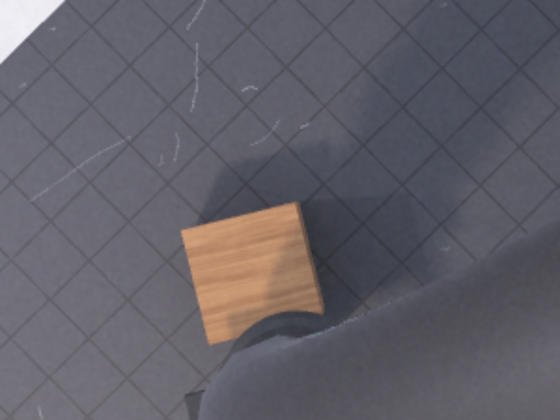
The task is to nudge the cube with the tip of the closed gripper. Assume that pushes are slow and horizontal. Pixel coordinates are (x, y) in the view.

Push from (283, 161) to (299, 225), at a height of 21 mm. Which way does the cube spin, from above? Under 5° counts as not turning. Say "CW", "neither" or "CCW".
CW

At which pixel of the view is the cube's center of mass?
(255, 269)

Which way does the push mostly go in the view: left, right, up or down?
down
